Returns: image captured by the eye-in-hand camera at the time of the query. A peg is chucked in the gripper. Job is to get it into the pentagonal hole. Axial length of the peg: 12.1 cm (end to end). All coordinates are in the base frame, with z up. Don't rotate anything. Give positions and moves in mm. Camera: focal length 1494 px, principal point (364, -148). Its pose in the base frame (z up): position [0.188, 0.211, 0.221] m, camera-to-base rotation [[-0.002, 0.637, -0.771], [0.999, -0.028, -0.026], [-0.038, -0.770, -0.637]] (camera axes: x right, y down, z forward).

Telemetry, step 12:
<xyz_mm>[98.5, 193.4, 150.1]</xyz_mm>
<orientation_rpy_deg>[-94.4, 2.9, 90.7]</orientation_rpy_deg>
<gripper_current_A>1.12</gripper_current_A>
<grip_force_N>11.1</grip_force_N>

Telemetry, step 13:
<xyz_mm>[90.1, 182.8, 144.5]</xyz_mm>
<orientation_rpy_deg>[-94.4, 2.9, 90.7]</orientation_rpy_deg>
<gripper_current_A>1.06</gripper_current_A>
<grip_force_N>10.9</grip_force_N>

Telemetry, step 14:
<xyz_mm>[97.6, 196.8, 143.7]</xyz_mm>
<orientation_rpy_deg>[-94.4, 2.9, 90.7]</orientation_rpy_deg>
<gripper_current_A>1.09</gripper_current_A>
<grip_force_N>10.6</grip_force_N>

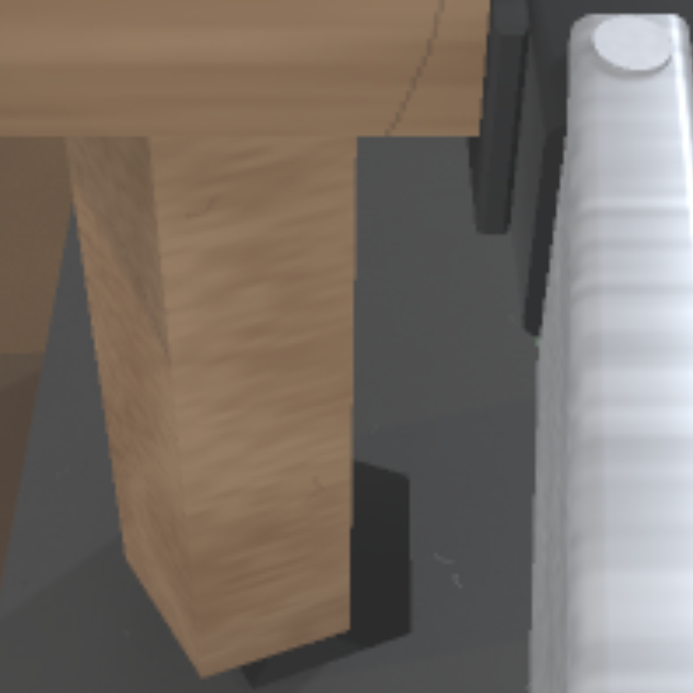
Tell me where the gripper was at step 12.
[98.5, 193.4, 150.1]

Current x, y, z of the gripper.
[97.6, 196.8, 143.7]
